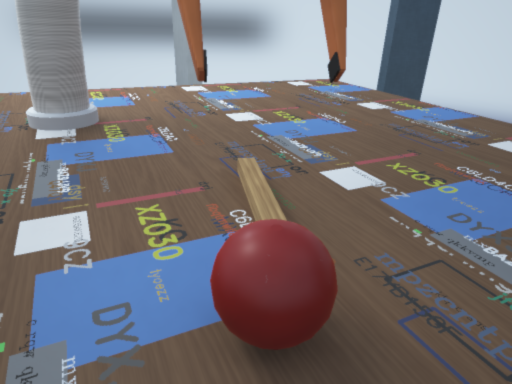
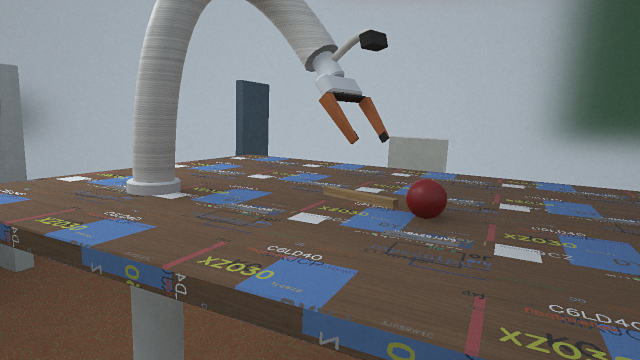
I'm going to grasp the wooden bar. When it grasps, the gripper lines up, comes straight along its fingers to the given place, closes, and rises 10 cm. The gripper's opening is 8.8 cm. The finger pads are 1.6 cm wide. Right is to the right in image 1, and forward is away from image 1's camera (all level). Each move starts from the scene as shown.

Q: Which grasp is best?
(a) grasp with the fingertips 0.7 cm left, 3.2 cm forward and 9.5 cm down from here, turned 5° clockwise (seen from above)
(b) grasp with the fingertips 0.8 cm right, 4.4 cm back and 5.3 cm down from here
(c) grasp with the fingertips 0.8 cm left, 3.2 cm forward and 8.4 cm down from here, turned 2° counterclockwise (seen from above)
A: (a)

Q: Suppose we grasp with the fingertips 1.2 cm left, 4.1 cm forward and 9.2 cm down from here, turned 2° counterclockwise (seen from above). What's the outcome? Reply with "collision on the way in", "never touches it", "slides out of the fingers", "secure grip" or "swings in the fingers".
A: secure grip

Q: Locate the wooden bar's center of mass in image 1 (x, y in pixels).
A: [259, 196]
